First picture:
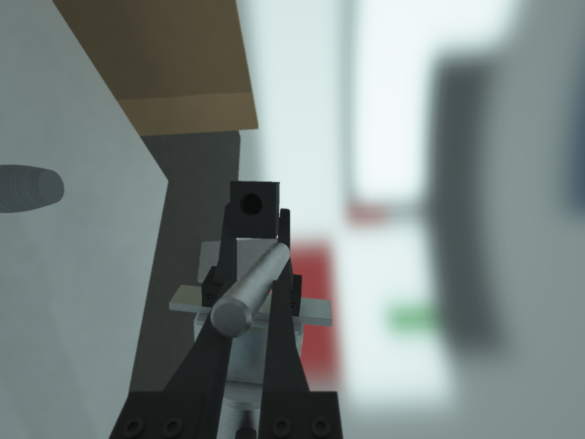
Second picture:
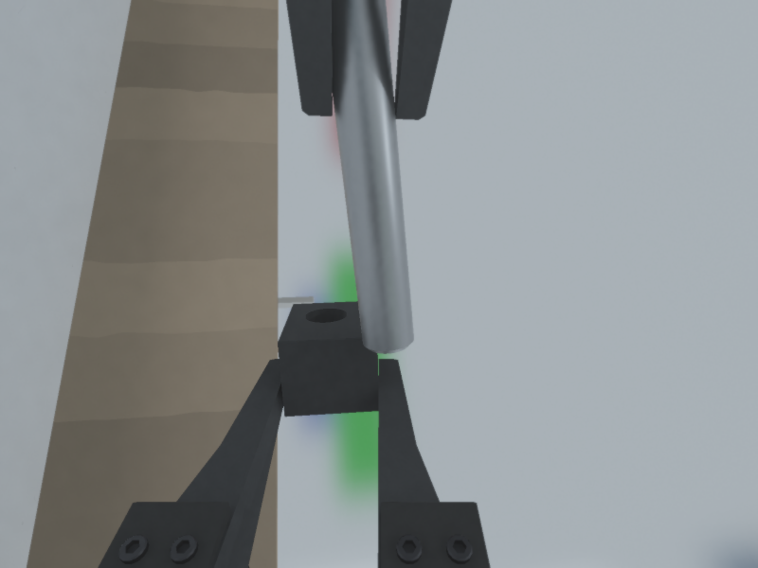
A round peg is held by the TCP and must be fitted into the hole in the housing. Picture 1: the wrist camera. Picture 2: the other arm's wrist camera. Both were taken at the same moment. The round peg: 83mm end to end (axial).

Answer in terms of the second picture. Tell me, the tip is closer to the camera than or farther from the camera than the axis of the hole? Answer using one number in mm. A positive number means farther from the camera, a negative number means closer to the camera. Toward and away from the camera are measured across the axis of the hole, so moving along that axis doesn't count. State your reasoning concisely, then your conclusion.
Tip at (388, 344), hole at (326, 315)
Gap along the axis ≈ 1.0 mm
Pushed straight in, it lands at (389, 348)
Its miss has a component of 35.9 px closer to the camera
Scale that way ≈ 1.41 px/mm
Offset = 35.9 / 1.41 = 25.5 mm
Final answer: -25.5
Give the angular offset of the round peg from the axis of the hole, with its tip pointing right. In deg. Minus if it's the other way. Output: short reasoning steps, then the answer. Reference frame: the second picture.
Tip at (388, 344)
50 mm back along its center line: (365, 114)
If it were straight, that would be at (385, 113)
The difference has a component of 20.2 px left
At about 5.01 px/mm, that's 20.2 / 5.01 = 4.0 mm
Its back end leans asin(4.0 / 50) = 5° that way, so its tip points right
Final answer: 5
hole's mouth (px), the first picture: (250, 204)
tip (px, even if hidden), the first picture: (279, 253)
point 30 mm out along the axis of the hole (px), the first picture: (238, 210)
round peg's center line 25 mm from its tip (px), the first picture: (270, 265)
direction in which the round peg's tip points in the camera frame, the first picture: [0.12, -0.13, 0.98]
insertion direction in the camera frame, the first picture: [0.04, -0.13, 0.99]
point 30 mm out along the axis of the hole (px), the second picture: (320, 210)
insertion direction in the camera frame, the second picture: [0.02, 0.96, 0.28]
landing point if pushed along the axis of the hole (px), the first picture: (279, 252)
